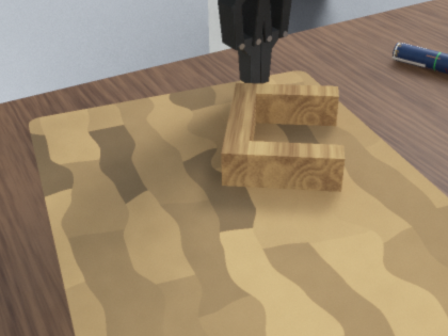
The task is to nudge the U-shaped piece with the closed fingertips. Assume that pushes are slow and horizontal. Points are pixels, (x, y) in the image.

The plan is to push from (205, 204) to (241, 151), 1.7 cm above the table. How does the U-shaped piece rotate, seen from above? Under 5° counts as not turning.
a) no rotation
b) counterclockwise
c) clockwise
a
